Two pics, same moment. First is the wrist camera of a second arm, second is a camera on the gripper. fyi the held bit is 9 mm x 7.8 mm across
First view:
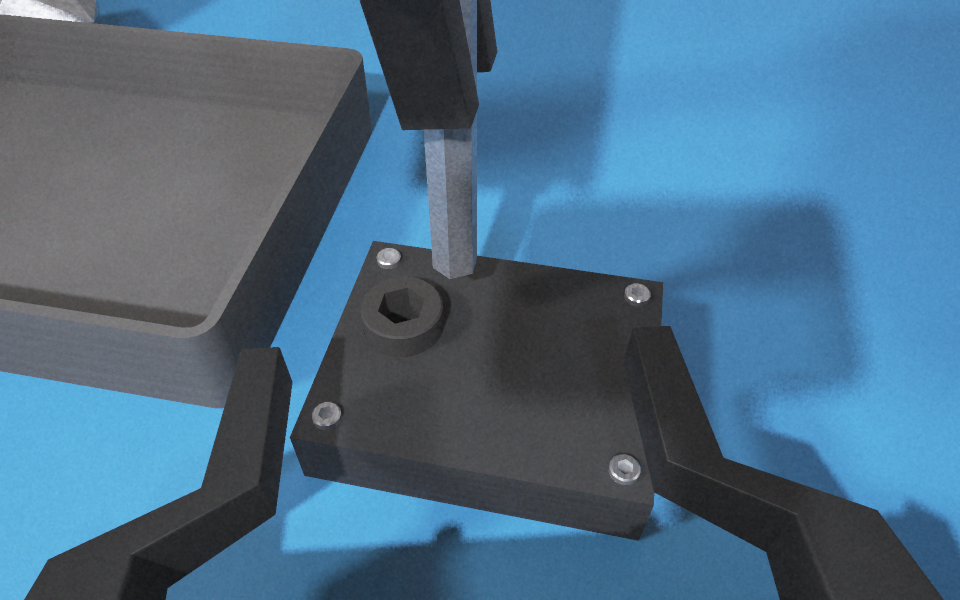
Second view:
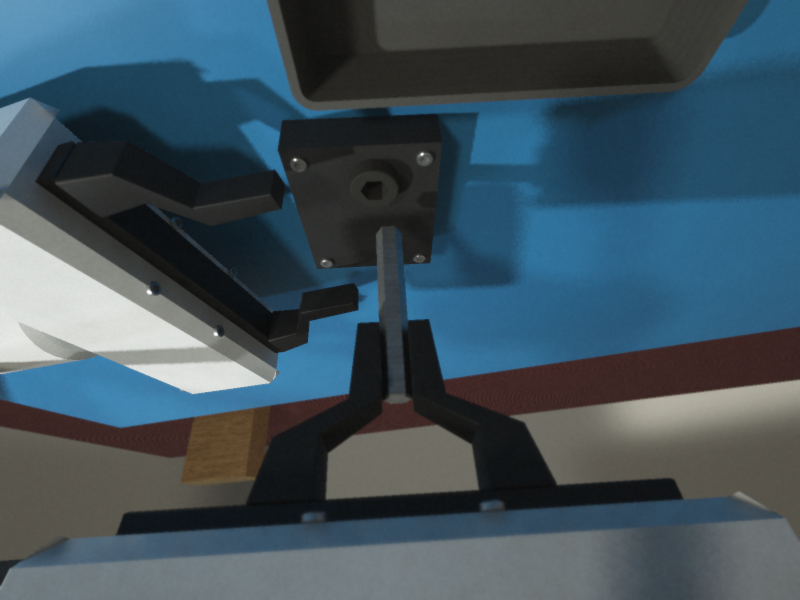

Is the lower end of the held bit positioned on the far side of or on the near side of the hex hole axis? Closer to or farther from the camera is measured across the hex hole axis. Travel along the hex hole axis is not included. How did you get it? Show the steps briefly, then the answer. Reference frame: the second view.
The second view: tip at [388, 232], hex hole at [374, 190]
The first view: tip at [455, 264], hex hole at [401, 305]
Let g be the gap along the axis, d the offset away from the second view's camera, and s the offset to the right in the second view
s ≈ 4.3 mm
In the second view it looks 14.3 mm out along the axis: 0.69 g + 0.72 d - 0.02 s = 14.3
In the first view it looks 6.6 mm out along the axis: 0.66 g - 0.28 d + 0.7 s = 6.6
Solving: g = 9.9 mm, d = 10.5 mm
Answer: far side
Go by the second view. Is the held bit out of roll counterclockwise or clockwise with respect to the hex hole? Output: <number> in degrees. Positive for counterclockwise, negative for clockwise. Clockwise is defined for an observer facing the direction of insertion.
0
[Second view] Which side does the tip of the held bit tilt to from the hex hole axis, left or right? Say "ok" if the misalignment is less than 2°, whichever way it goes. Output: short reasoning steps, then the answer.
Tip at [388, 232]
50 mm back along its center line: [395, 364]
If it were straight, that would be at [395, 364]
The difference has a component of 0.0 px left
At about 3.42 px/mm, that's 0.0 / 3.42 = 0.0 mm
Its back end leans asin(0.0 / 50) = 0° that way
Answer: ok
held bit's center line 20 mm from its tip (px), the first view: [452, 184]
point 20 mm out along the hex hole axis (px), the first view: [392, 234]
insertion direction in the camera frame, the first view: [0.01, 0.66, 0.75]
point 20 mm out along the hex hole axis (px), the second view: [376, 235]
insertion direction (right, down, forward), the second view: [-0.06, -0.86, 0.51]
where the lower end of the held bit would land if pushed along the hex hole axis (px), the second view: [387, 211]
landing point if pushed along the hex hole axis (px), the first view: [456, 298]
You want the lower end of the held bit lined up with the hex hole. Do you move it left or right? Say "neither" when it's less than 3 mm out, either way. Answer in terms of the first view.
left
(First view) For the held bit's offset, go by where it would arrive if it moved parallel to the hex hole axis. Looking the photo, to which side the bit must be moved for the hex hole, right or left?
Left
